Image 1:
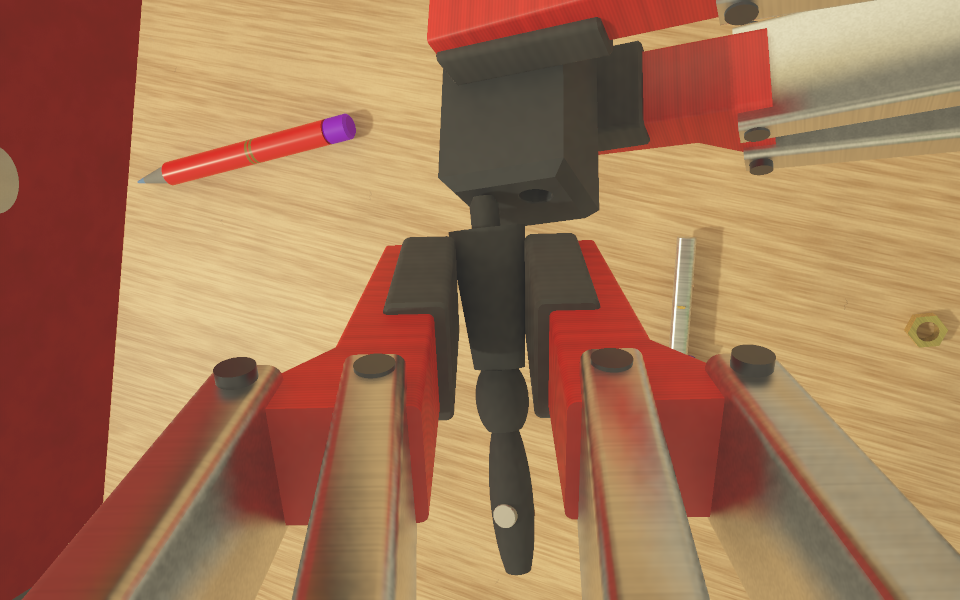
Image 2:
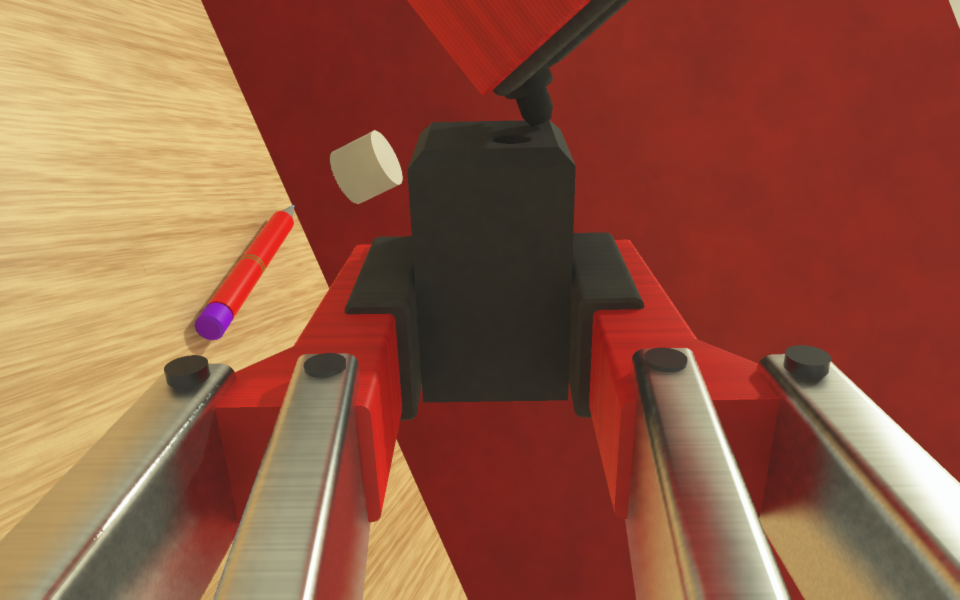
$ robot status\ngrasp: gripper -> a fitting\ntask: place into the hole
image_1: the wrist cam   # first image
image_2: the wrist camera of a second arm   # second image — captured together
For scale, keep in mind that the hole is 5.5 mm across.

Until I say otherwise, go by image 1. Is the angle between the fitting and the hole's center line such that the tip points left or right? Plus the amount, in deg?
Left, 6°

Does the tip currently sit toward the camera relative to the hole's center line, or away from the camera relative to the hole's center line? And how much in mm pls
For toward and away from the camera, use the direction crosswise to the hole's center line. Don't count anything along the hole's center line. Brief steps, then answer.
Image 1: tip at (483, 196), hole at (535, 196)
Image 2: tip at (541, 121), hole at (511, 138)
Let g be the gap along the axis, d the offset away from image 1's camera, and s the offset to the right in image 1
s ≈ -8.8 mm
In image 1 it looks -0.1 mm out along the axis: 0.91 g + 0.41 d + 0.02 s = -0.1
In image 2 it looks 4.4 mm across the axis (right is positive): -0.94 d - 0.34 s = 4.4
Solving: g = 0.8 mm, d = -1.5 mm
Final answer: Toward, 1.5 mm

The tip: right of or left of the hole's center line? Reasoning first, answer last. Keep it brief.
Tip at (483, 196), hole at (535, 196)
Gap along the axis ≈ 0.7 mm
Pushed straight in, it lands at (483, 192)
Its miss has a component of 52.5 px left
Scale that way ≈ 5.95 px/mm
Offset = 52.5 / 5.95 = 8.8 mm
Final answer: Left

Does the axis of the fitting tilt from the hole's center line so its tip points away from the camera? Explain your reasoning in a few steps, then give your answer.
If it were straight, the fitting would be seen about 66° from end-on
It's seen about 85° from end-on
Its tail end leans 85 - 66 = 19° away from the camera, so its tip points toward the camera
Final answer: No
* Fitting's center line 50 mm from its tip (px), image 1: (510, 489)
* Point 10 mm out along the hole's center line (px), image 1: (535, 252)
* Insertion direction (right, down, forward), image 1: [0.03, -0.96, 0.27]
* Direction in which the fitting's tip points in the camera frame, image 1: [-0.09, -0.99, -0.05]
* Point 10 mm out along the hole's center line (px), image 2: (511, 64)
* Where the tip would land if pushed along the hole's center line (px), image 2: (541, 126)
